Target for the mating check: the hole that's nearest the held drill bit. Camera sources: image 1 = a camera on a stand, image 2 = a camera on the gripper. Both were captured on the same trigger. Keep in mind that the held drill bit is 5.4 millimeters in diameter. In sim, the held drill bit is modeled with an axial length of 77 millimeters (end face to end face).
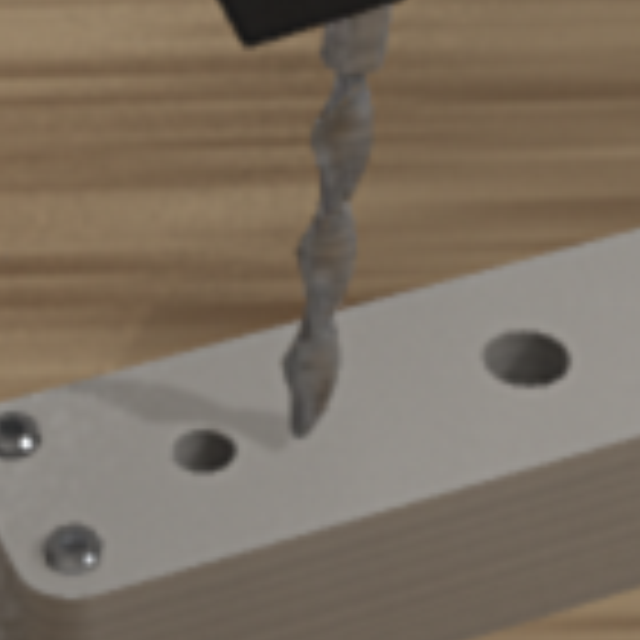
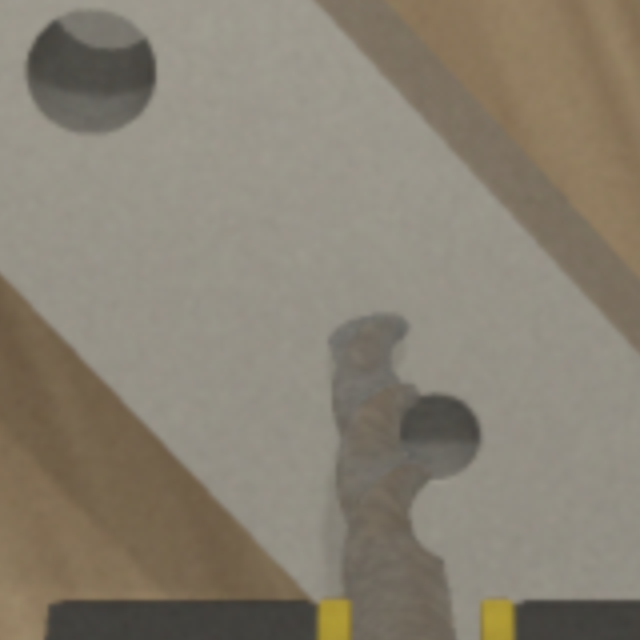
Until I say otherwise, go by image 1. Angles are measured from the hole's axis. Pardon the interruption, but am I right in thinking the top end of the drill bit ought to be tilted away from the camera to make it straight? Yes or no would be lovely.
Yes

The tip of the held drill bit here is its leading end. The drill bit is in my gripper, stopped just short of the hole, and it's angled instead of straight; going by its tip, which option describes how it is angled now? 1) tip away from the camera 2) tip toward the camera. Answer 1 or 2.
1

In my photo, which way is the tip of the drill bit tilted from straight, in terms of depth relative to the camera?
Away from the camera

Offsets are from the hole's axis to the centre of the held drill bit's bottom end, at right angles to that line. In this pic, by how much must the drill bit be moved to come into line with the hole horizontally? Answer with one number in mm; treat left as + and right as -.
+9 mm

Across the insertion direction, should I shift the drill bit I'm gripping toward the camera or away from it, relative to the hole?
I should shift it toward the camera.

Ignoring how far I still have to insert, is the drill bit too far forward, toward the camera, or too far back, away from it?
It's too far back.

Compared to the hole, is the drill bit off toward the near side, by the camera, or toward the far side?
Toward the far side, 2 mm.

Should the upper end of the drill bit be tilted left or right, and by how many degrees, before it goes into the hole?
Left, 4 degrees

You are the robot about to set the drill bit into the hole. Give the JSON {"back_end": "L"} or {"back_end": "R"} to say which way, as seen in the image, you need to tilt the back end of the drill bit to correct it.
{"back_end": "L"}
